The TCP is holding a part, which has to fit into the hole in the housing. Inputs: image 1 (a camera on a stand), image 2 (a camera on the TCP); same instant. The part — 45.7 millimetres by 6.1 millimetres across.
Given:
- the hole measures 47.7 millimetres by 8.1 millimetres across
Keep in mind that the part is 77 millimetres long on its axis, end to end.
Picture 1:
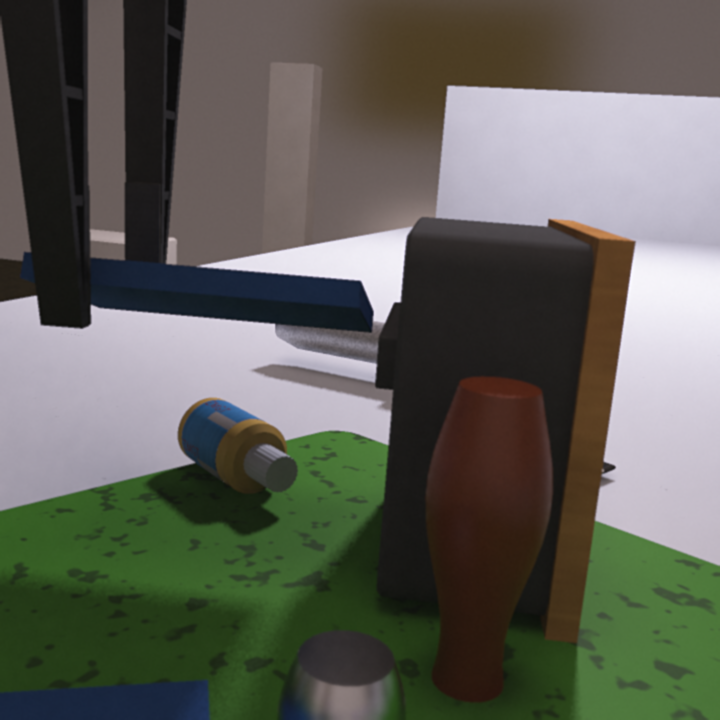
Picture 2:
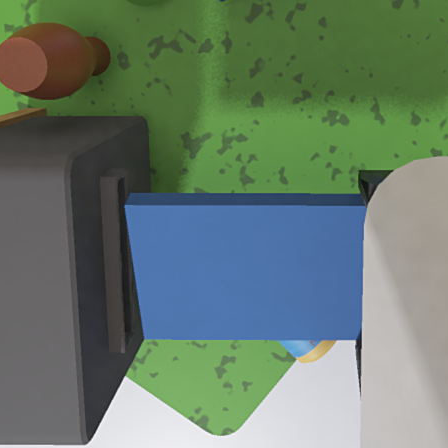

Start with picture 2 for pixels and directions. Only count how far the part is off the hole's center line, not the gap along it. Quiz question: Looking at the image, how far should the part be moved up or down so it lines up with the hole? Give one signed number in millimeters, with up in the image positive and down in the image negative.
+2.4 mm

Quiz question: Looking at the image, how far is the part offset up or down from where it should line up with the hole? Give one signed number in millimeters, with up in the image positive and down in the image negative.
-2.4 mm

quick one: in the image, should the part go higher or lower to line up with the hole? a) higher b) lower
a

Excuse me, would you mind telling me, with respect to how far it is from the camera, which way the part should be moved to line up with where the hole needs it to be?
Farther from the camera

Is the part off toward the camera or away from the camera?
toward the camera

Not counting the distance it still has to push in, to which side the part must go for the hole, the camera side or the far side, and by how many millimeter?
To the far side, 6.8 mm.
